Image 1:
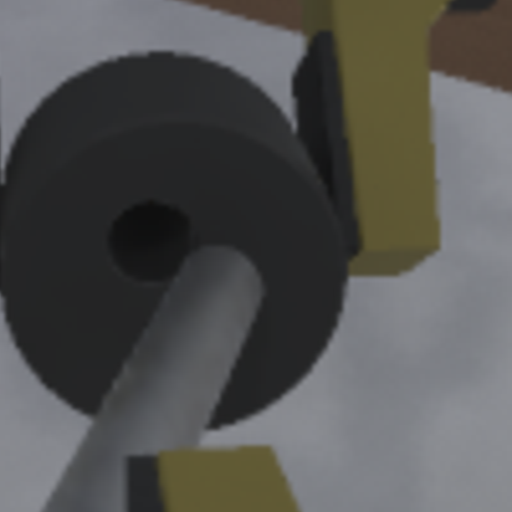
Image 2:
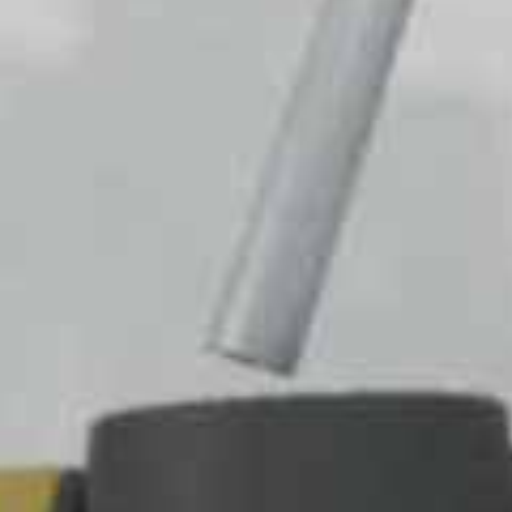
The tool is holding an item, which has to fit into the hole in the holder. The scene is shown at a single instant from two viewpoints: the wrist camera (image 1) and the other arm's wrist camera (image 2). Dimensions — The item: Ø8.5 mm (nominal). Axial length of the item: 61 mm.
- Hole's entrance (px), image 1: (151, 243)
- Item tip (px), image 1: (220, 285)
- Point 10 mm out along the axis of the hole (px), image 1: (161, 289)
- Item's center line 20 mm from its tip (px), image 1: (170, 385)
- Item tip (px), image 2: (248, 361)
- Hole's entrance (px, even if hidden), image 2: (326, 406)
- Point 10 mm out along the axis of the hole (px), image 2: (320, 285)
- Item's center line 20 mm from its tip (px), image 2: (319, 148)
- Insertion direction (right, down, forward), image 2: [0.05, 0.91, -0.41]
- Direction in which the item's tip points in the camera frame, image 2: [-0.31, 0.87, -0.38]
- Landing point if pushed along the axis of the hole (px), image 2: (249, 412)
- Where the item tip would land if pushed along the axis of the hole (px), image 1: (215, 265)

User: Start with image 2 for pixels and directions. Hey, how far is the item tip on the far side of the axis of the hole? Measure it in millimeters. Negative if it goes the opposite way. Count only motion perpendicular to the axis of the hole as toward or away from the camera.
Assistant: 3

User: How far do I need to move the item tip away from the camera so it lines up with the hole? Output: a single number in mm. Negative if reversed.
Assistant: -3

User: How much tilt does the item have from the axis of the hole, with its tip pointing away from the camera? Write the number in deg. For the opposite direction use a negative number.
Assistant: 1
